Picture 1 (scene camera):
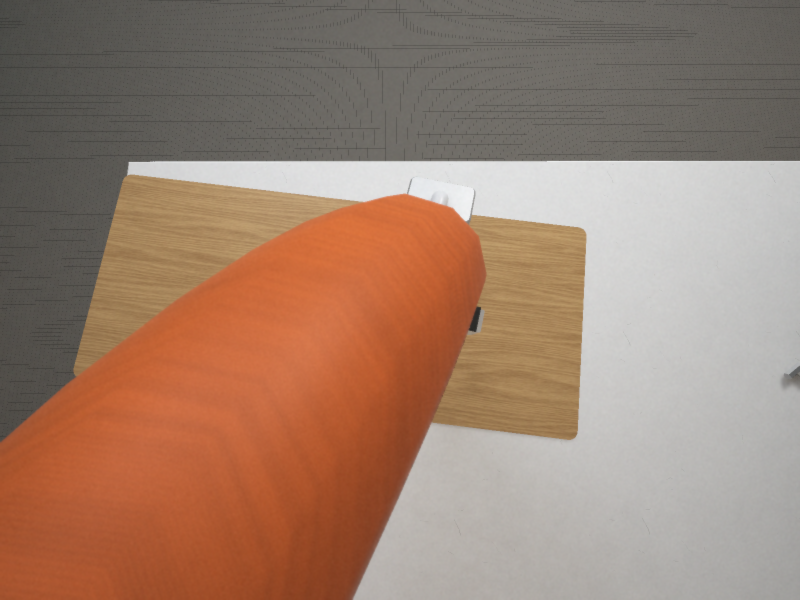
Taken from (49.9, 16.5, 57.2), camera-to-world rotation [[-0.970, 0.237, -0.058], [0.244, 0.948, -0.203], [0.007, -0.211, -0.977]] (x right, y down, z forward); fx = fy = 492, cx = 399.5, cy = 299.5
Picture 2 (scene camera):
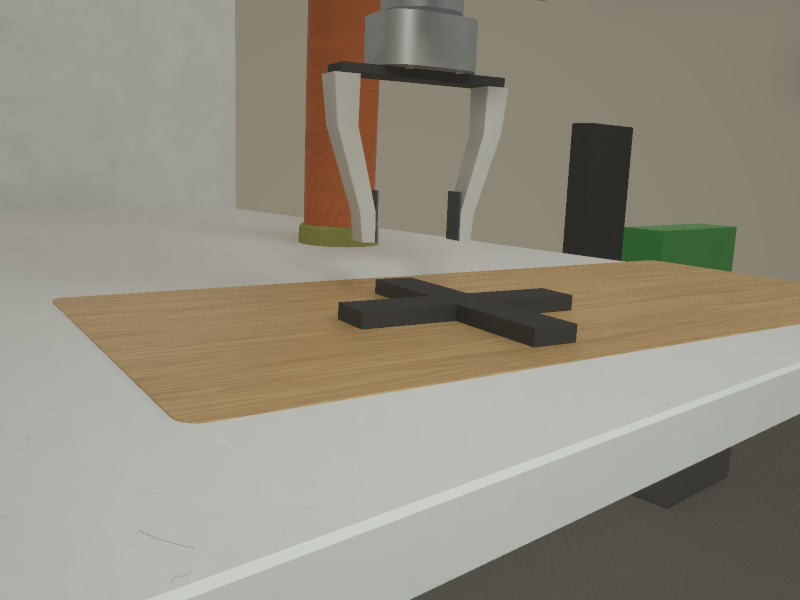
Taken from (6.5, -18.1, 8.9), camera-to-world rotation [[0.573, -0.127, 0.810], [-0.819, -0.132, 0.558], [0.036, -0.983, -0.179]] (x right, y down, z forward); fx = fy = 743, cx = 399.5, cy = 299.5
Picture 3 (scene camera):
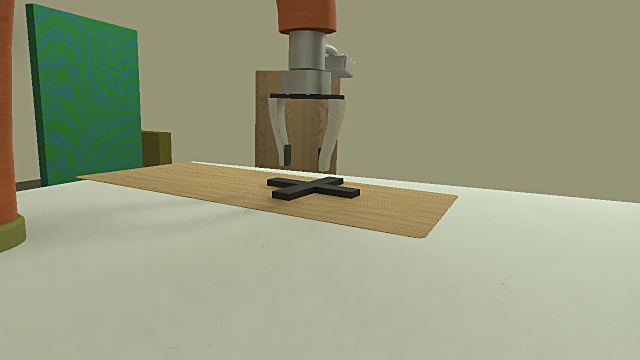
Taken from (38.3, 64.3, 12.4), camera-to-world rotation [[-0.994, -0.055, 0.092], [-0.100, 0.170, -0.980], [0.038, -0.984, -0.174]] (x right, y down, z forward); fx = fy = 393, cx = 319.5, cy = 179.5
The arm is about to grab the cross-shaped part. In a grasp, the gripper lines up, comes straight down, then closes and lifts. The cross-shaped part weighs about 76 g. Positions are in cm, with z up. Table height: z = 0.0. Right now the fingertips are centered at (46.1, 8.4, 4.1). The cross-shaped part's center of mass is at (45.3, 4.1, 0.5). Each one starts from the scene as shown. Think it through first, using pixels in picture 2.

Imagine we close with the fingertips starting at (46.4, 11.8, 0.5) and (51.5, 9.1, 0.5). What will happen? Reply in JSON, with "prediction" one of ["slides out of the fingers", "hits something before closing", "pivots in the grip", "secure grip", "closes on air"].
Open fingertips: (371, 288) and (444, 284)
Their height above the table: 0.5 cm
Way in: clear.
The fingers overlap it by 0.5 cm from their tips.
Width at the pads: 2.8 cm
Once gripped, the pads press on it head-on.
Weight: about 76 g
Center of mass: (462, 306), 7.4 cm horizontally from the middle of where it's gripped
The pads can hold that.
Answer: {"prediction": "secure grip"}

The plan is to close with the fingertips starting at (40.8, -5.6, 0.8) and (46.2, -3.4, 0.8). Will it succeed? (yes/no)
Open fingertips: (587, 340) and (584, 318)
Their height above the table: 0.8 cm
Way in: clear.
The fingers overlap it by 0.2 cm from their tips.
They only catch its edge, so the first finger pushes it aside.
Answer: no

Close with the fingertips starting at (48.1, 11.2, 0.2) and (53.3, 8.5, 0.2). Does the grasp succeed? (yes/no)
Open fingertips: (393, 291) and (464, 288)
Their height above the table: 0.2 cm
Way in: a finger hits the cross-shaped part at (397, 282).
Answer: no

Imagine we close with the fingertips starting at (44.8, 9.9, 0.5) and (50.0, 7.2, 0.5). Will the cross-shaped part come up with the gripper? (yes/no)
Open fingertips: (379, 295) and (456, 290)
Their height above the table: 0.5 cm
Way in: clear.
The fingers overlap it by 0.5 cm from their tips.
Width at the pads: 2.8 cm
Once gripped, the pads press on it head-on.
Weight: about 76 g
Center of mass: (462, 306), 5.0 cm horizontally from the middle of where it's gripped
The pads can hold that.
Answer: yes

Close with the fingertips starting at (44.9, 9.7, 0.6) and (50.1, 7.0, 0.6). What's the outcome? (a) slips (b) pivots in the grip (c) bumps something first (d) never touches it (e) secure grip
Open fingertips: (383, 293) and (459, 289)
Their height above the table: 0.6 cm
Way in: clear.
The fingers overlap it by 0.4 cm from their tips.
Width at the pads: 2.8 cm
Once gripped, the pads press on it head-on.
Weight: about 76 g
Center of mass: (462, 306), 4.8 cm horizontally from the middle of where it's gripped
The pads can hold that.
Answer: e

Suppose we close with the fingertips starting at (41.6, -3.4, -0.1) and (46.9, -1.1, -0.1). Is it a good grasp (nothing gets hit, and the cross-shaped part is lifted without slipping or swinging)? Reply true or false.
Open fingertips: (549, 347) and (551, 324)
Their height above the table: -0.1 cm
Way in: a finger hits the cross-shaped part at (551, 327).
Answer: false
